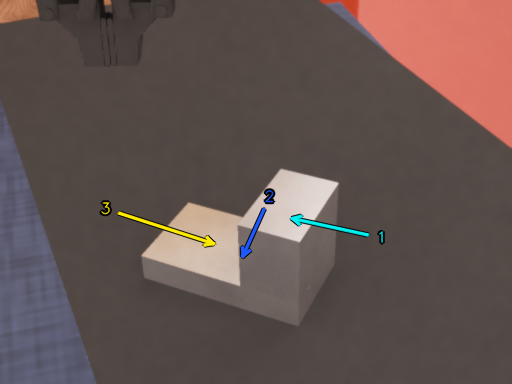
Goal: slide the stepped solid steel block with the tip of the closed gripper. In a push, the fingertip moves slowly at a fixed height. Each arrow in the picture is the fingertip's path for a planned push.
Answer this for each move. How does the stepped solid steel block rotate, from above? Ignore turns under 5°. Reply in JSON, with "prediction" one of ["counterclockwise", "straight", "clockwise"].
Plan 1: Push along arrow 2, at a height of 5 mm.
{"prediction": "counterclockwise"}
